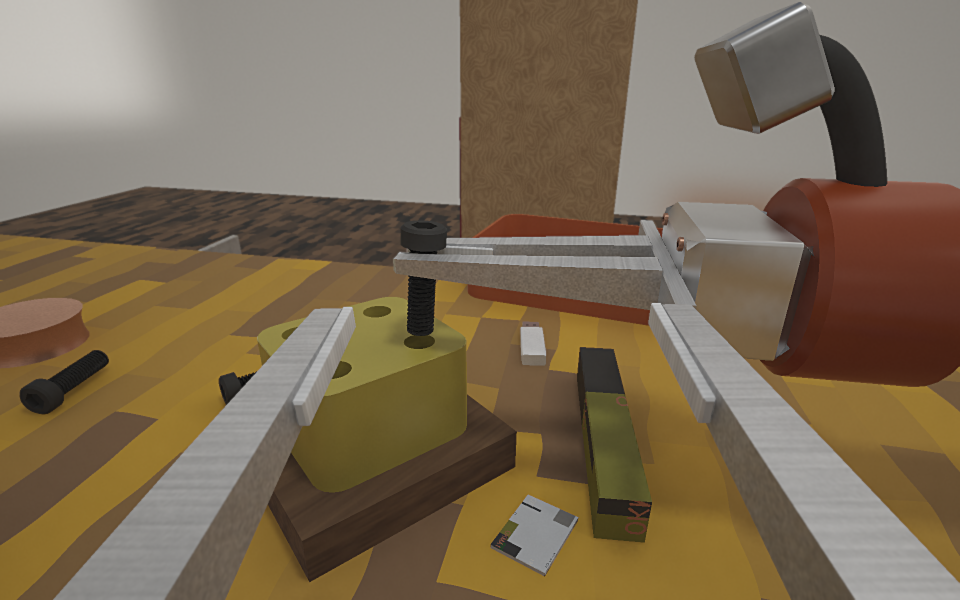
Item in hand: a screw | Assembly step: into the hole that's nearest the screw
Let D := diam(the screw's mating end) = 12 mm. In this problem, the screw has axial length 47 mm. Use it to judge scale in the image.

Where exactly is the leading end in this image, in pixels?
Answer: [420, 330]
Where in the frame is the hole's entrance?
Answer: [419, 341]
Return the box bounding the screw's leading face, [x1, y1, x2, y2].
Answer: [406, 324, 433, 336]
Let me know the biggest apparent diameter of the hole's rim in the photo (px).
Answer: 31 px
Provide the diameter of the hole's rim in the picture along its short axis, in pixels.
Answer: 15 px
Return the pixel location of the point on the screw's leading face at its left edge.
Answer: [406, 330]
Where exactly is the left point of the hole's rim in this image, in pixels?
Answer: [403, 342]
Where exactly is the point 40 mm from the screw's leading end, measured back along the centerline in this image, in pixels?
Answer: [423, 242]
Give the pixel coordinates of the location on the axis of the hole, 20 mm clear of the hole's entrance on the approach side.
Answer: [417, 299]
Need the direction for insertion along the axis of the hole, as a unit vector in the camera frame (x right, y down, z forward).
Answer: [-0.01, 0.91, 0.40]
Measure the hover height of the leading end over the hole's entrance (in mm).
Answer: 4.0 mm
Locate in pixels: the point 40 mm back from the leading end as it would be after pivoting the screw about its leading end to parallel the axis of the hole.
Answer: [416, 242]
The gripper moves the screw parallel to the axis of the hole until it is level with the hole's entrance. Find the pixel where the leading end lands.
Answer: [420, 338]
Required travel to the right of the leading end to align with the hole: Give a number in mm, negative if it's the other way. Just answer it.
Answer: -0.5
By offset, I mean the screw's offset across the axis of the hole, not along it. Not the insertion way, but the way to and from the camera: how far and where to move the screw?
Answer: 2.6 mm closer to the camera
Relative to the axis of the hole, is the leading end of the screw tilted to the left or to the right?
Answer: Left
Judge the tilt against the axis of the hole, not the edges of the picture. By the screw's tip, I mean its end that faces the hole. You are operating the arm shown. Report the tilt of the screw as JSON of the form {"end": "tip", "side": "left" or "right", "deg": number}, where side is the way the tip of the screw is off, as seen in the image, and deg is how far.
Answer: {"end": "tip", "side": "left", "deg": 4}
